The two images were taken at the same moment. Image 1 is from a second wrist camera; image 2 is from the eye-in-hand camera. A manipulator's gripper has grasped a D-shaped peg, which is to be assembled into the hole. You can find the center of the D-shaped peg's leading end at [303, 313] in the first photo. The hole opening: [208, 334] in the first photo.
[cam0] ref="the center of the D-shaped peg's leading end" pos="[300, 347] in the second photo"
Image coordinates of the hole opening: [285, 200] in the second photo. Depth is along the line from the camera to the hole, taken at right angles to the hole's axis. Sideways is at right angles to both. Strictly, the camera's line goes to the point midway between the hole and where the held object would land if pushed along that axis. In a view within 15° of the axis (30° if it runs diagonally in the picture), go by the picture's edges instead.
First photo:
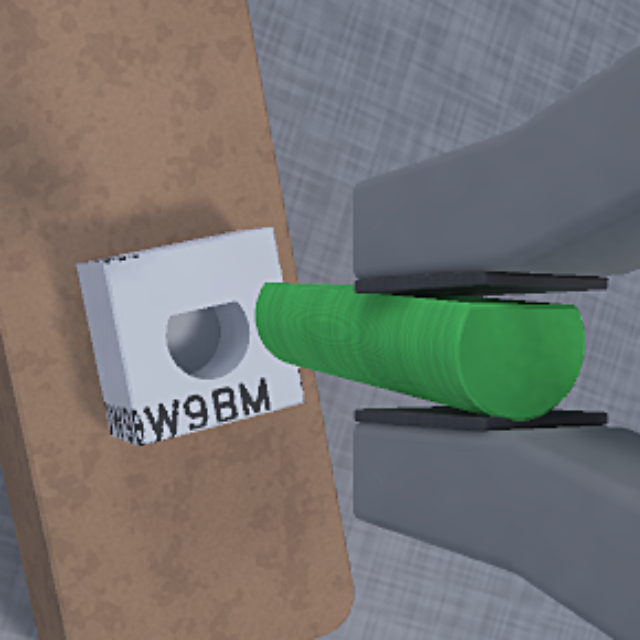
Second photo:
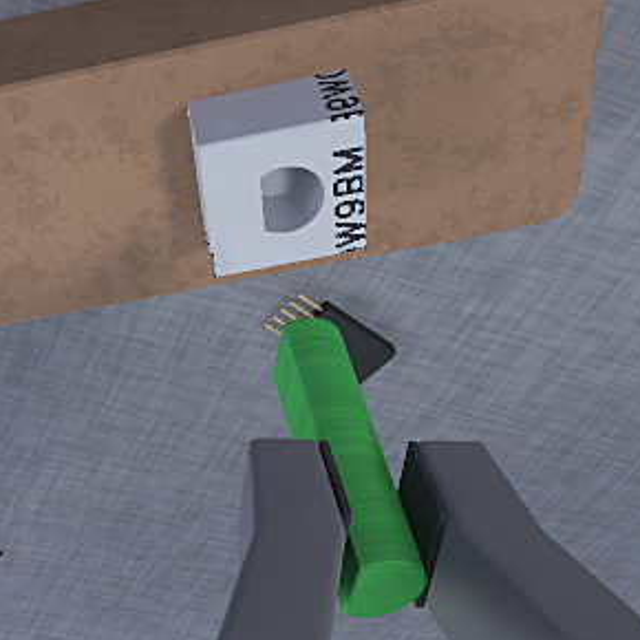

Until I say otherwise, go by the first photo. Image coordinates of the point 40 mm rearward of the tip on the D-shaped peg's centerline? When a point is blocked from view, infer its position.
[489, 342]
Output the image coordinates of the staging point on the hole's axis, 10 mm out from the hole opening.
[235, 336]
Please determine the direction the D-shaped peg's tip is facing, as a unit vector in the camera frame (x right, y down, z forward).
[-0.30, -0.09, 0.95]
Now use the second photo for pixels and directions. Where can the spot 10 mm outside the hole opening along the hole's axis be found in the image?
[296, 235]
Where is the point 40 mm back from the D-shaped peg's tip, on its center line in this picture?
[368, 560]
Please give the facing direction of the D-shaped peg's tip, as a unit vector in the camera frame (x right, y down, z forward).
[-0.10, -0.77, 0.63]
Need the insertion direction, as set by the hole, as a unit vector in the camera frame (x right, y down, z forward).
[-0.05, -0.74, 0.67]
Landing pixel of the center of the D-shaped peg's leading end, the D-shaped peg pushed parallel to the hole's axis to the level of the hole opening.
[262, 212]
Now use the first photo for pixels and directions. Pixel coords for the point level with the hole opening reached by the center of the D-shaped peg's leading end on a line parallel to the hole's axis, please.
[194, 309]
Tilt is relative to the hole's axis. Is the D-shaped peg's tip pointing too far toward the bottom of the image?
No
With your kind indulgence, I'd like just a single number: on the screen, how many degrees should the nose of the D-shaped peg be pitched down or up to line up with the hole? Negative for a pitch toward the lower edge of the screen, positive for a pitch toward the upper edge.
-2.9°
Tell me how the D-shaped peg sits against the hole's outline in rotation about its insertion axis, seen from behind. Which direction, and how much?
Clockwise, 12.9 degrees
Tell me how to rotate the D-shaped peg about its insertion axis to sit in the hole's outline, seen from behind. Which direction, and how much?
Counterclockwise, 12.9 degrees
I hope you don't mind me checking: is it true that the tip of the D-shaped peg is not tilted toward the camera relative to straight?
Yes
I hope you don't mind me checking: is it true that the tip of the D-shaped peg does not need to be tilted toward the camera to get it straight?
No
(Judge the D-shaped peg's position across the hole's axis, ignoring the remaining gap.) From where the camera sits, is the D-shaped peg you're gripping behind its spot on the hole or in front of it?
In front
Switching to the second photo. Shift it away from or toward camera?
Toward
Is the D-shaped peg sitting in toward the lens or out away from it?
out
